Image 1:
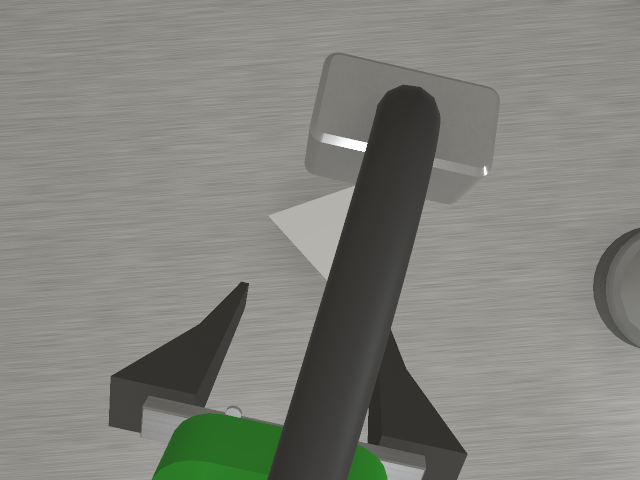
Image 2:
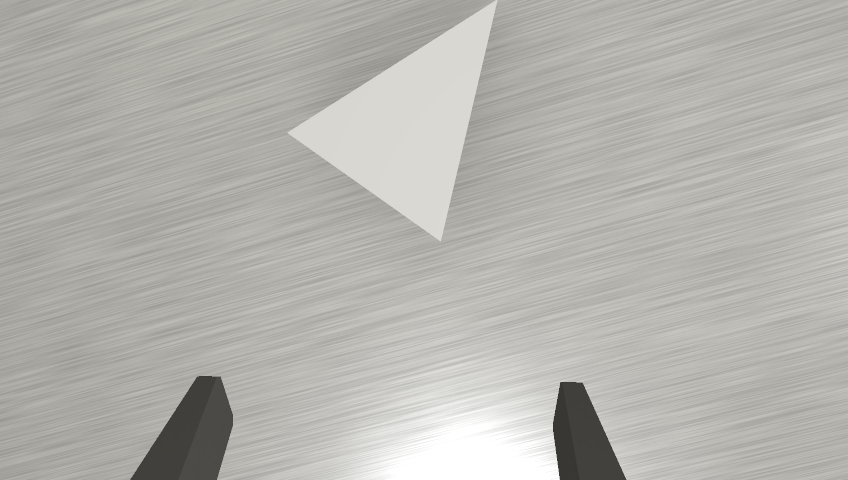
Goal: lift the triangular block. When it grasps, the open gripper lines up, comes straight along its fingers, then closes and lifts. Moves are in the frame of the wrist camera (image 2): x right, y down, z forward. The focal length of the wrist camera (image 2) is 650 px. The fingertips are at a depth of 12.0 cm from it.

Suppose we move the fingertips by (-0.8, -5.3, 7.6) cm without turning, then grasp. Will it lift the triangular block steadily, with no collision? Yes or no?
No
